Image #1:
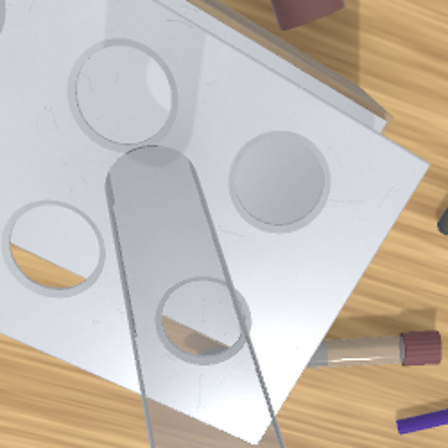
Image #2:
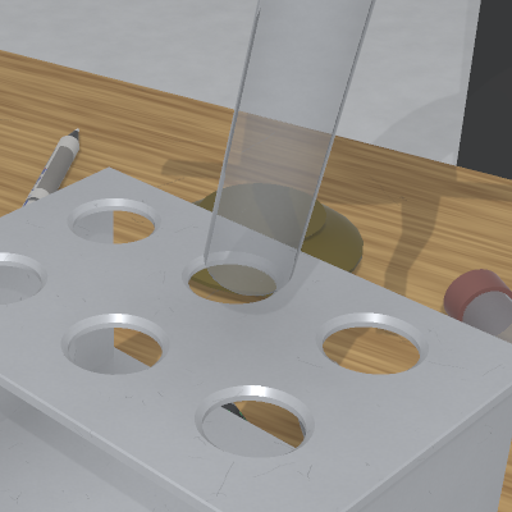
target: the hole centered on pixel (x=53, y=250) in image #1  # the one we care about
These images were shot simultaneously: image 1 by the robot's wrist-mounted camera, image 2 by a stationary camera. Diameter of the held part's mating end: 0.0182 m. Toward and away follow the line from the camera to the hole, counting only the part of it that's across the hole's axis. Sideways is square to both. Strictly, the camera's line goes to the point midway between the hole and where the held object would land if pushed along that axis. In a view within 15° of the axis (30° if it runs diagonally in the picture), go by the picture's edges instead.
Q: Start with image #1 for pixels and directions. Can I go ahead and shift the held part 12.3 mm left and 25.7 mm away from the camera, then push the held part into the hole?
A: Not yet. Tilt the held part's rear end 17° left and 11° towards the camera, pivoting on its tip. Then make that move, and guide it straight in.
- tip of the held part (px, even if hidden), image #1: (152, 185)
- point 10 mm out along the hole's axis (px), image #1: (45, 265)
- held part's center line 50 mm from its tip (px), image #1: (194, 355)
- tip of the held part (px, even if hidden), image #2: (248, 263)
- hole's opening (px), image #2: (115, 343)
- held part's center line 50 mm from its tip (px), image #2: (295, 79)
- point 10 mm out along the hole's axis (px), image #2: (115, 301)
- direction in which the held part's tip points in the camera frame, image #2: [-0.03, 0.60, 0.80]
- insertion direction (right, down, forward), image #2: [0.04, 0.84, 0.54]
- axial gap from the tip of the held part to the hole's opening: 12.7 mm
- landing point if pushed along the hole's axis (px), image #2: (245, 316)
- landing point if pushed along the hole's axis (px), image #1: (156, 170)

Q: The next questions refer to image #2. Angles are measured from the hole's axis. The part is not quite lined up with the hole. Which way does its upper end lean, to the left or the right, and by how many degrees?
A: To the right, 6°

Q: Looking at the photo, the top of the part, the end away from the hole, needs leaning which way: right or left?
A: left

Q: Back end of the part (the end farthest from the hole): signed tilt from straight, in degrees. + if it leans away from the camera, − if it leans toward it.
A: -20°

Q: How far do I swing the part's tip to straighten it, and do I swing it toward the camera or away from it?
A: 20°, toward the camera
